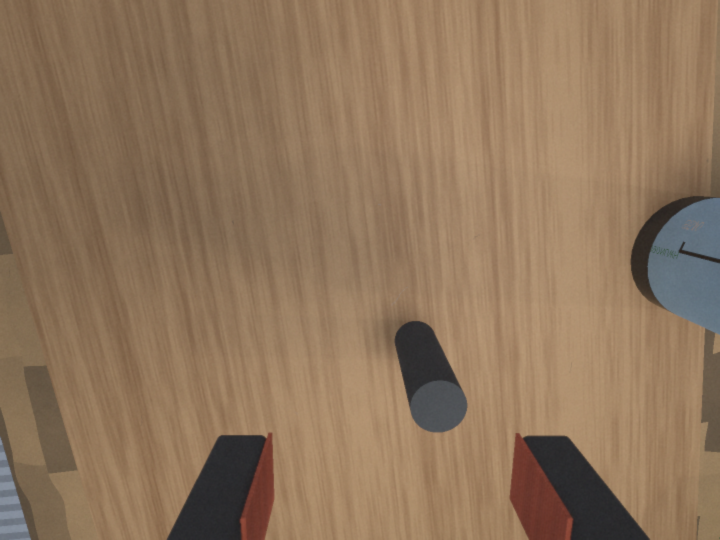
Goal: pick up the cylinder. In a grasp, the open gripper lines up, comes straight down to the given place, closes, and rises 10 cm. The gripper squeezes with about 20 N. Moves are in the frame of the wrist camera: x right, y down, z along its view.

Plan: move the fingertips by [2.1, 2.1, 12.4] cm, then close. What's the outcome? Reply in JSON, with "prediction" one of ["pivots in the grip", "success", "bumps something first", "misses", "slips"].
{"prediction": "misses"}

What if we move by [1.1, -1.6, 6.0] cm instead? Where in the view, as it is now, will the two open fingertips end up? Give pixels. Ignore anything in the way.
[335, 353] and [489, 353]

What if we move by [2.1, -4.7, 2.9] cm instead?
[361, 269] and [550, 271]
